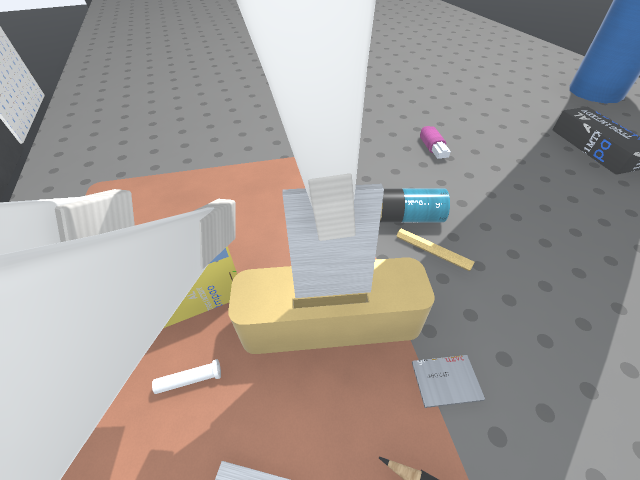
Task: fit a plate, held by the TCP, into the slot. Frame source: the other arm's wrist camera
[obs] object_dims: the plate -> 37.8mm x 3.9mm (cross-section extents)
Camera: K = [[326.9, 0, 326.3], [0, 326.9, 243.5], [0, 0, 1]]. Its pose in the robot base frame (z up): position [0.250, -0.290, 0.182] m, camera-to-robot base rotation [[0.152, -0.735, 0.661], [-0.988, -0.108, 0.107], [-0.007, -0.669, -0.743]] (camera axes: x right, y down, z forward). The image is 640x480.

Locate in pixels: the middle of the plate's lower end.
x=333, y=292

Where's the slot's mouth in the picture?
x=330, y=300

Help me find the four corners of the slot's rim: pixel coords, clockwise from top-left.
x=293, y=299, x=366, y=293, x=368, y=301, x=293, y=307

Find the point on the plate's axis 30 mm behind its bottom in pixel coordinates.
x=333, y=249

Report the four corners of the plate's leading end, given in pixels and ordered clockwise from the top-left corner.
x=295, y=292, x=369, y=286, x=370, y=292, x=295, y=298

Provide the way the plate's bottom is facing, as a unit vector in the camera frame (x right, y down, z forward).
[0.01, 0.73, 0.68]

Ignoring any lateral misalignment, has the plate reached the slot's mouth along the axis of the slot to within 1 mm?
no

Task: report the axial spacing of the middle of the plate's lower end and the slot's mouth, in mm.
9 mm

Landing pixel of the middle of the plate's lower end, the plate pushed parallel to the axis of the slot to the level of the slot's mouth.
x=332, y=301

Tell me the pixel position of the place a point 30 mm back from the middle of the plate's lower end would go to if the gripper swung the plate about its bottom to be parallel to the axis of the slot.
x=333, y=253

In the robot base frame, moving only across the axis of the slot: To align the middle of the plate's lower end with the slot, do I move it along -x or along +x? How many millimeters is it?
+x, 1 mm

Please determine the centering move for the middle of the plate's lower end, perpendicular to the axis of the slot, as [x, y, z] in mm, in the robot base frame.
[0.7, 1.3, 0.0]

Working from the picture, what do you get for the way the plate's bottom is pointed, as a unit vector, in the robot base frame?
[-0.09, -0.02, -1.00]

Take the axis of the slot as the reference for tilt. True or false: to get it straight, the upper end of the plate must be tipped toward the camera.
True

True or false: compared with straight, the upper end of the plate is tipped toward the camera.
False

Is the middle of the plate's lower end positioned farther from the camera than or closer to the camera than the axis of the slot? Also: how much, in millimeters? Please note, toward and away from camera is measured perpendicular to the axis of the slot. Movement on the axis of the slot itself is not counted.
closer, 1 mm
